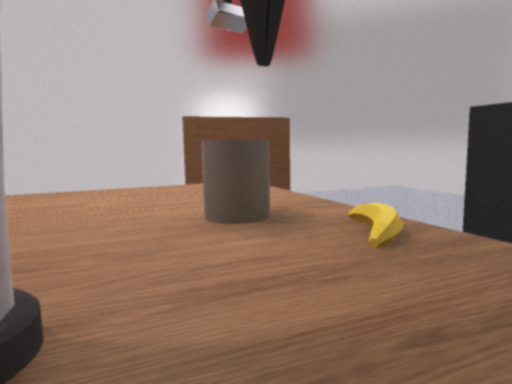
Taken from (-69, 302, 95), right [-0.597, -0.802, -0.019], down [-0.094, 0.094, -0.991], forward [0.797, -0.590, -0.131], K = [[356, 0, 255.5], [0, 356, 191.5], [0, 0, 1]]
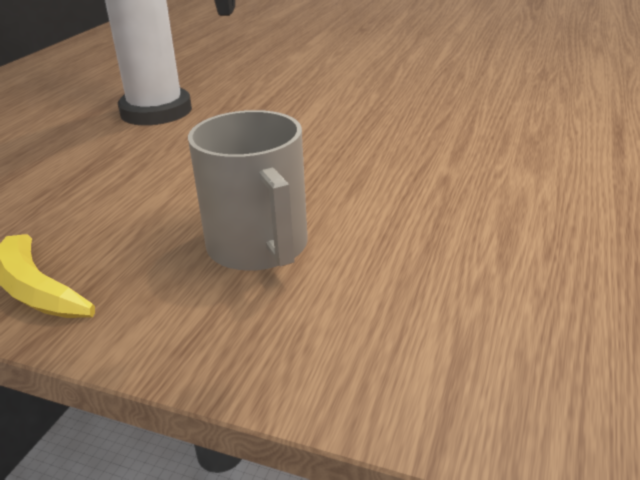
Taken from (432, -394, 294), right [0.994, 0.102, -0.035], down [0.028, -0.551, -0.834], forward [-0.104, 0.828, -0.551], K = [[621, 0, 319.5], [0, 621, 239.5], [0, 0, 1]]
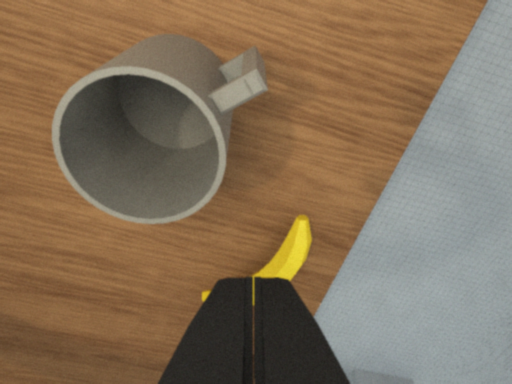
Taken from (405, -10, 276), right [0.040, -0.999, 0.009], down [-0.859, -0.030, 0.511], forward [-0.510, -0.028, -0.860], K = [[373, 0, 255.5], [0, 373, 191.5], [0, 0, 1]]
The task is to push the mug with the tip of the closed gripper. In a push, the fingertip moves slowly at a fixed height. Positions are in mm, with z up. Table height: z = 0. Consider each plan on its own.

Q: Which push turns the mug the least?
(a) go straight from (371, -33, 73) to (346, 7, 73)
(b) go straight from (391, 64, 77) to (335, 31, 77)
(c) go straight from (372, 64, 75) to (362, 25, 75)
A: (a)

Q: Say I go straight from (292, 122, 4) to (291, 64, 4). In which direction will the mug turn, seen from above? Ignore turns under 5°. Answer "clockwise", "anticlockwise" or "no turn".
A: anticlockwise

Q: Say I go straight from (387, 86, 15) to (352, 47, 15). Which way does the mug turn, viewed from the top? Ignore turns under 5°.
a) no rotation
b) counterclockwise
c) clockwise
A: c
